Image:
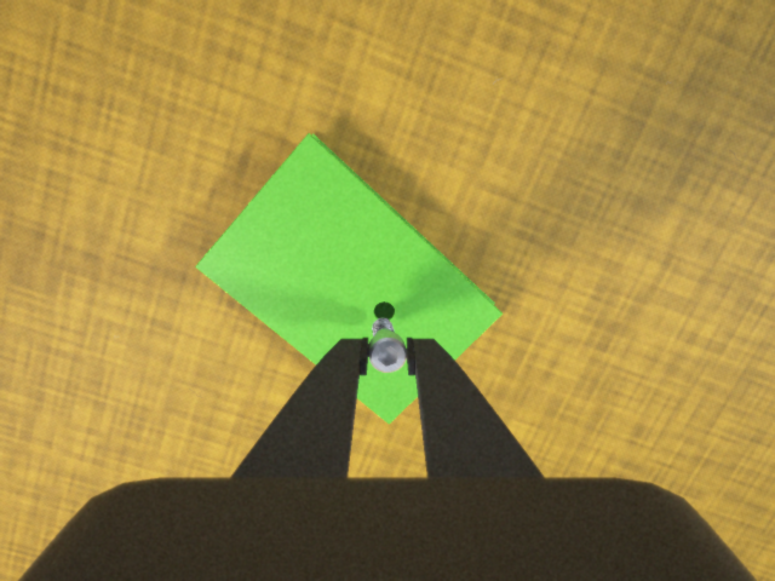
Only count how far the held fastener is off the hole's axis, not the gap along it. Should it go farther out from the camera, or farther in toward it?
Farther in toward the camera, 3.2 mm.
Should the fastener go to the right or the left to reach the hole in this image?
The right
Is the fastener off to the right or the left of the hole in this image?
The left
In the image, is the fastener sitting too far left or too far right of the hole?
Left
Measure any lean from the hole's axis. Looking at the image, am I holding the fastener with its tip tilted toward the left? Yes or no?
Yes
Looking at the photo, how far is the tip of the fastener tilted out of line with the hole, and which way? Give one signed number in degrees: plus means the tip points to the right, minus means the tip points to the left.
-3°
